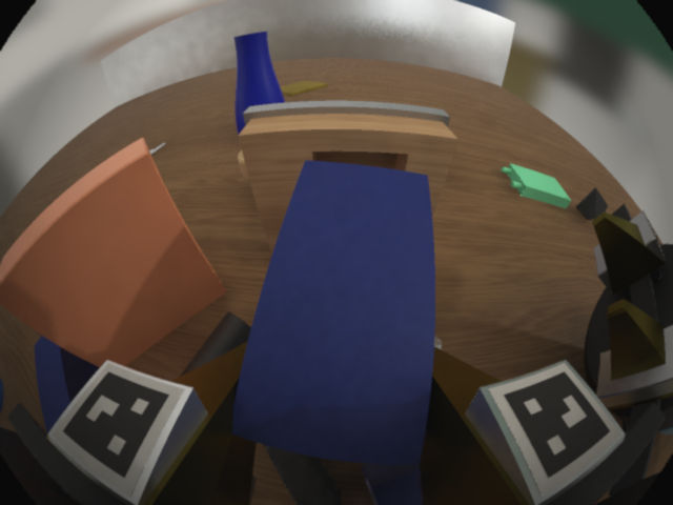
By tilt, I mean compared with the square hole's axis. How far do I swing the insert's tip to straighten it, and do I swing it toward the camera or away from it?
8°, away from the camera
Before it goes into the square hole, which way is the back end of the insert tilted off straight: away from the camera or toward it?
The back end is tilted 8° away from the camera.
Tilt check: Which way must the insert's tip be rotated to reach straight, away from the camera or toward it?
The tip must be rotated 8° away from the camera.
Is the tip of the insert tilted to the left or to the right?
The tip is tilted to the right.
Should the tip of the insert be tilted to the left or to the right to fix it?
The tip should be tilted to the left.
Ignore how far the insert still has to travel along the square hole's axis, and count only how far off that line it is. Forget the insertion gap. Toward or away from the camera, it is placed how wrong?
Too much toward the camera
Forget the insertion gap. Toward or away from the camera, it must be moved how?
Away from the camera
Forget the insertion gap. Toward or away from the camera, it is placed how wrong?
Too much toward the camera
